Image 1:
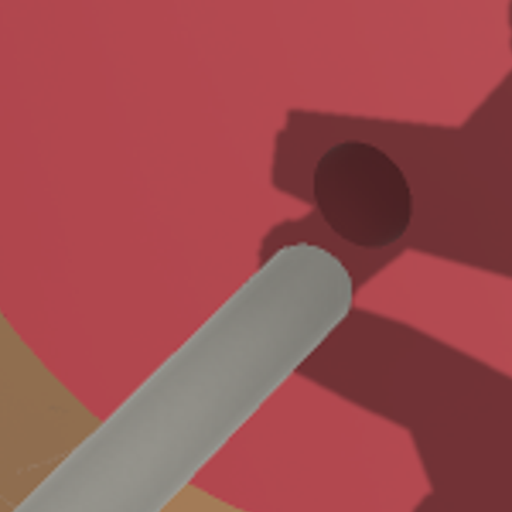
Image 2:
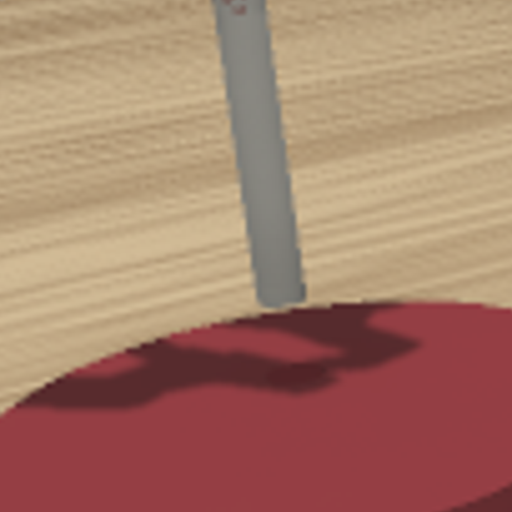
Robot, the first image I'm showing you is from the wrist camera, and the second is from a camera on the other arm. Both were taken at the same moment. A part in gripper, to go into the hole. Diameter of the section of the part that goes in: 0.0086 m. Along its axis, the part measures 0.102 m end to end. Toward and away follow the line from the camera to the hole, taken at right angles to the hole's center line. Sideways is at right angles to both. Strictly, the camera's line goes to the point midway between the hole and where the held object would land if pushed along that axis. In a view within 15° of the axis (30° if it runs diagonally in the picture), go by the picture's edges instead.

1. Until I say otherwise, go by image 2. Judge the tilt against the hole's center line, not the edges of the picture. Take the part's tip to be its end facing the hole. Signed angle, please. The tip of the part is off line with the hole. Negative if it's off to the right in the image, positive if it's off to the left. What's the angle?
4°
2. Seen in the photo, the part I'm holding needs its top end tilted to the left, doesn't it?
Yes
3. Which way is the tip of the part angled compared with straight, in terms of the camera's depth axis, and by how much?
Toward the camera, 8°
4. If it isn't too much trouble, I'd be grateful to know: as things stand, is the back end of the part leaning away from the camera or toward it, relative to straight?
Away
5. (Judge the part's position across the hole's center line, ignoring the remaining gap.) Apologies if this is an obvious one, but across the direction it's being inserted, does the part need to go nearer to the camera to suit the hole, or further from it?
nearer
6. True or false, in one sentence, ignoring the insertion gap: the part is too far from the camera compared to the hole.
True, it is too far from the camera.
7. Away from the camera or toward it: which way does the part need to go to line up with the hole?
toward
